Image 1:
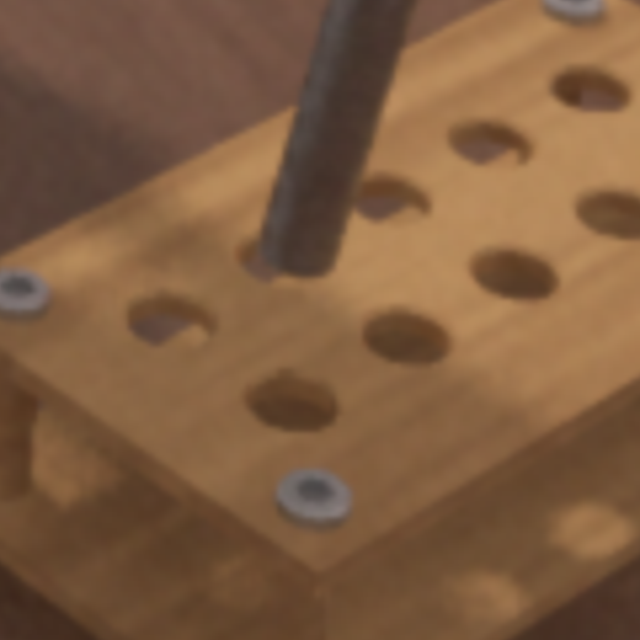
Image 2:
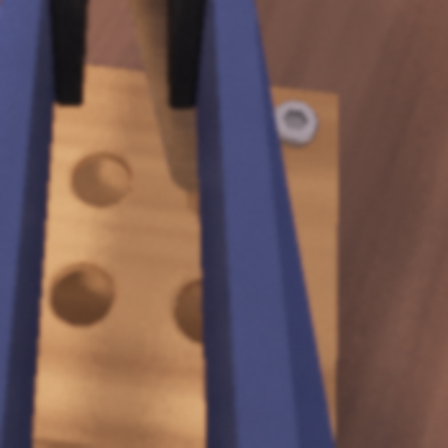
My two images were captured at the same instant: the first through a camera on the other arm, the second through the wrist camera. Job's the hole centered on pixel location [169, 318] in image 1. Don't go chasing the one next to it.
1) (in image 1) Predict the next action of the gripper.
Tilt the grasped cutter's back end 8° left and 5° towards the camera, pivoting on its lower end. Move the grasped cutter 0.96 cm left and 0.48 cm away from the camera. Then guide it straight in.
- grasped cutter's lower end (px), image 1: (293, 261)
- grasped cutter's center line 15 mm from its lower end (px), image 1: (339, 109)
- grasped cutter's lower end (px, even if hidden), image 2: (198, 169)
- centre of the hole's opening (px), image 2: (206, 308)
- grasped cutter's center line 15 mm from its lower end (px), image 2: (182, 89)
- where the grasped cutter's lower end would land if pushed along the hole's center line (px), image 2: (195, 218)
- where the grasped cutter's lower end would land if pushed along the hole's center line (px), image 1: (279, 367)
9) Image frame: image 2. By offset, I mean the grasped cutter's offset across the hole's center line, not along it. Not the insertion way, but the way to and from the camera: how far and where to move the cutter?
10.5 mm closer to the camera
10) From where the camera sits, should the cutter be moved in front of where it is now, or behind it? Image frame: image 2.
in front
